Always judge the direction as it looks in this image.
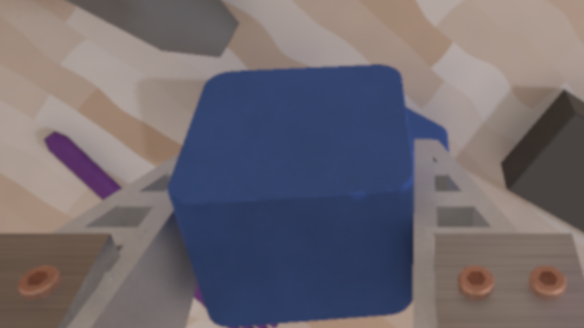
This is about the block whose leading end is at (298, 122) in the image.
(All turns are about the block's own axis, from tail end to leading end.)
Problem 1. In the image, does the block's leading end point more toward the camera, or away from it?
Toward

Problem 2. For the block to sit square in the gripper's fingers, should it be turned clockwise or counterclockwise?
Clockwise
